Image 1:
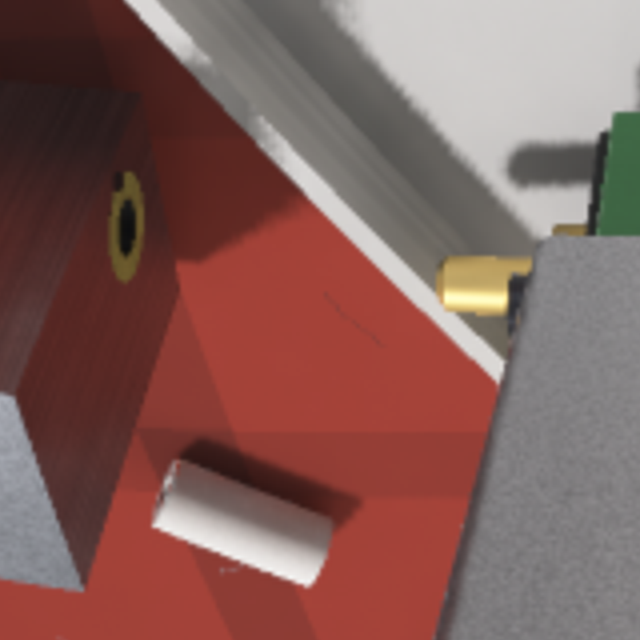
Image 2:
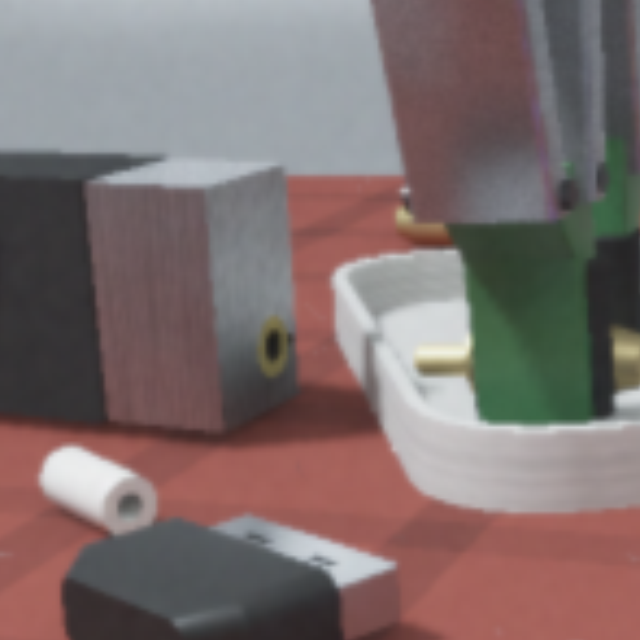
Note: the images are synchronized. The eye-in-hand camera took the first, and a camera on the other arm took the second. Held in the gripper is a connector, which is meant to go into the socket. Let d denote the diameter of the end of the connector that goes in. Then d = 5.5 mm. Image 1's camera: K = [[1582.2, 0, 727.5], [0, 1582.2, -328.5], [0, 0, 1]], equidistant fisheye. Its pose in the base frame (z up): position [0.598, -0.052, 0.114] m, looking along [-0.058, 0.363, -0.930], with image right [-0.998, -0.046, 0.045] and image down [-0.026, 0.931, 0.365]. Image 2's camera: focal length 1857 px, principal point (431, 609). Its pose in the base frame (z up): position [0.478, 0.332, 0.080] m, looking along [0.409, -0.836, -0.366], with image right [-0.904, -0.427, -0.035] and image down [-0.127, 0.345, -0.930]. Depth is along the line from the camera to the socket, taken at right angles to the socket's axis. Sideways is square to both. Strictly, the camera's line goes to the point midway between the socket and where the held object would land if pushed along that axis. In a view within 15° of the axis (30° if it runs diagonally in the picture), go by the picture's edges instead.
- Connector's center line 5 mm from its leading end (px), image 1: (492, 285)
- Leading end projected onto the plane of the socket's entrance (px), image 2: (262, 347)
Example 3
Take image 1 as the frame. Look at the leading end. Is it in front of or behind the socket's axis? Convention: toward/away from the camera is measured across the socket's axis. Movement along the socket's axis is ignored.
Behind
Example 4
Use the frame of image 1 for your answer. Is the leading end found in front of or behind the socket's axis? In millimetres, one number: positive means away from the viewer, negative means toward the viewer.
2.2
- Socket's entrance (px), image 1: (126, 227)
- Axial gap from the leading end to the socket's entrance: 30.6 mm
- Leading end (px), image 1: (440, 283)
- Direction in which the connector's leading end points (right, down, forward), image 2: [-0.92, -0.05, 0.38]
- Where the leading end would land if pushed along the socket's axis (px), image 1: (131, 260)
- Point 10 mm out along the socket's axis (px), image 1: (225, 235)
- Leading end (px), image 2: (417, 360)
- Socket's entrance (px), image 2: (273, 346)
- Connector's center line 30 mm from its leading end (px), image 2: (586, 360)
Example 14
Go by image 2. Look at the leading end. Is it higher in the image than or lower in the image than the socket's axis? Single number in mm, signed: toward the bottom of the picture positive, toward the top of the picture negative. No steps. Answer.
0.4
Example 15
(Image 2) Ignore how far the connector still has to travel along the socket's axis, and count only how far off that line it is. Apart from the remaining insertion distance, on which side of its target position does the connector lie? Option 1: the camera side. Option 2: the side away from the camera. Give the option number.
1
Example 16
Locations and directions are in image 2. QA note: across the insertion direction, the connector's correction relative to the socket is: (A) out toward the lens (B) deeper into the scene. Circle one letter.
B
